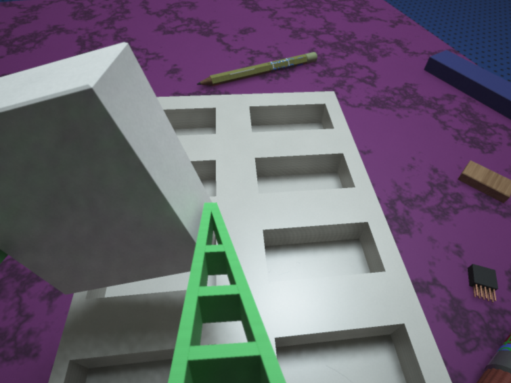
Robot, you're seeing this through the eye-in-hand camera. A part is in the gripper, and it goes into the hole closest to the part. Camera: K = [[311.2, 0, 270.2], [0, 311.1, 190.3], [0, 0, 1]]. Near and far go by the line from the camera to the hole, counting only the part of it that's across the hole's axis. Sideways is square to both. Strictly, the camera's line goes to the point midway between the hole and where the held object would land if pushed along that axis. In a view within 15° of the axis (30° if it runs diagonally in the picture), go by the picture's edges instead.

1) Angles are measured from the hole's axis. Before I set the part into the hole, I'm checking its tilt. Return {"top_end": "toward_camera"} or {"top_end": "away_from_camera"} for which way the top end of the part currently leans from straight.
{"top_end": "away_from_camera"}

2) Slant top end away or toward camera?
toward

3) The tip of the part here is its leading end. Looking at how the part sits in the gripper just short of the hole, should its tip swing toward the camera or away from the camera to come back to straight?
Its tip should swing 15° away from the camera.

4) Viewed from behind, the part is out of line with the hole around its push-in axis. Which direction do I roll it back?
Counterclockwise

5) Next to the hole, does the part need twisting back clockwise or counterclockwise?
counterclockwise

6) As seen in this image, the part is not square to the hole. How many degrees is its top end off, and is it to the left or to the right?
8 degrees, to the left

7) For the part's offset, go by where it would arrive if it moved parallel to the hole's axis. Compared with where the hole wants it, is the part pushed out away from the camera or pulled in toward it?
Pulled in

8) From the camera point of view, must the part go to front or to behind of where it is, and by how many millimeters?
To behind, 15.4 mm
